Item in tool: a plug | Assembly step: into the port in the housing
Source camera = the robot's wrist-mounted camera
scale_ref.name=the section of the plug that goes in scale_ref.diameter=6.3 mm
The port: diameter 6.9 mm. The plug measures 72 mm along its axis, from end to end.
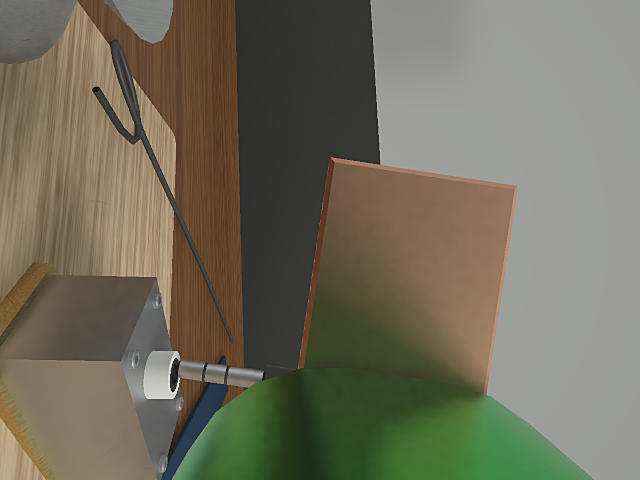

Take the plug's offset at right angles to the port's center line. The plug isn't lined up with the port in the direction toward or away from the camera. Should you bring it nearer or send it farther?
Nearer
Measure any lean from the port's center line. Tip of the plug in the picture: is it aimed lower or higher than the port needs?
higher
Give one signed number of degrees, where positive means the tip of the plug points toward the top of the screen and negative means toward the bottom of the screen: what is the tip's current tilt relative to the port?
7
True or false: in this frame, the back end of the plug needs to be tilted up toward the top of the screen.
True
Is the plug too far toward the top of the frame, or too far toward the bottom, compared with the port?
Too far toward the top
